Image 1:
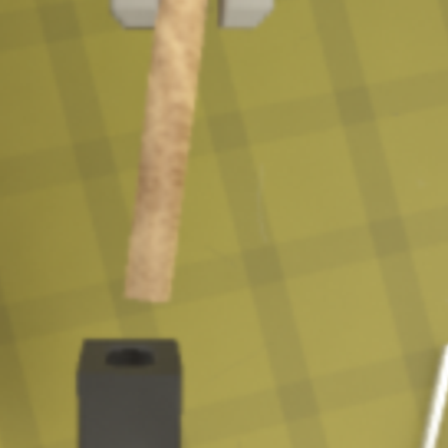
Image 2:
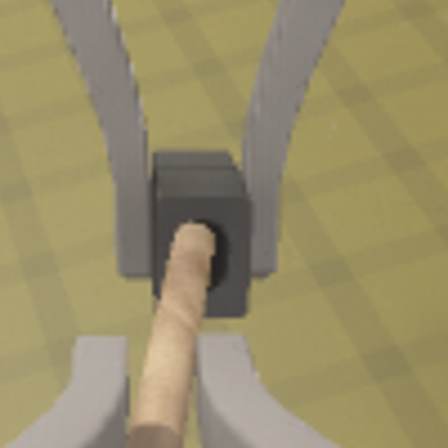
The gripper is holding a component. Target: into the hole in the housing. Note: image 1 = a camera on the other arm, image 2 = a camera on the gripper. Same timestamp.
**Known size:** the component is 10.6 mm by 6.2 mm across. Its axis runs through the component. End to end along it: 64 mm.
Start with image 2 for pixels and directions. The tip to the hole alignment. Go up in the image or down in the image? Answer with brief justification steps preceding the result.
Tip at (190, 254), hole at (203, 258)
Gap along the axis ≈ 9.7 mm
Pushed straight in, it lands at (188, 240)
Its miss has a component of 18.4 px up in the image
Scale that way ≈ 5.92 px/mm
Offset = 18.4 / 5.92 = 3.1 mm
Answer: Down

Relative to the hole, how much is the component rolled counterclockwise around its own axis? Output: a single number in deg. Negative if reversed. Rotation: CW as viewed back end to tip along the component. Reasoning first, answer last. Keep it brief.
Across its tip, its midline runs from (171, 250) to (210, 258)
Matched to the hole, that would run from (171, 253) to (210, 255)
So it's rolled about 10° clockwise
Answer: -10

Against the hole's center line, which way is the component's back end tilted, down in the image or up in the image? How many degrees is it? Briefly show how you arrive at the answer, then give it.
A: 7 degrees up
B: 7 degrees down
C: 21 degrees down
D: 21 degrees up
Tip at (190, 254)
50 mm back along its center line: (162, 405)
If it were straight, that would be at (209, 357)
The difference has a component of 49.7 px down in the image
At about 7.88 px/mm, that's 49.7 / 7.88 = 6.3 mm
Its back end leans asin(6.3 / 50) = 7° that way, so its tip points up in the image
Answer: B

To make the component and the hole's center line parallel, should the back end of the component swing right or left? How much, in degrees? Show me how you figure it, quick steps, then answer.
Tip at (190, 254)
50 mm back along its center line: (162, 405)
If it were straight, that would be at (209, 357)
The difference has a component of 46.7 px left
At about 8.38 px/mm, that's 46.7 / 8.38 = 5.6 mm
Its back end leans asin(5.6 / 50) = 6° that way, so its tip points right
Answer: 6 degrees right
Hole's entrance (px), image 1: (130, 355)
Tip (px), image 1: (147, 297)
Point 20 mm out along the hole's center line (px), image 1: (130, 223)
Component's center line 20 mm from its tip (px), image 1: (164, 155)
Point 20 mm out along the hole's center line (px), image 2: (210, 291)
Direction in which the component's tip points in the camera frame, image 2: [0.10, -0.45, 0.89]
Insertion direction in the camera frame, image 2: [-0.01, -0.33, 0.94]
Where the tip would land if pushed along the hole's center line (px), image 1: (146, 360)
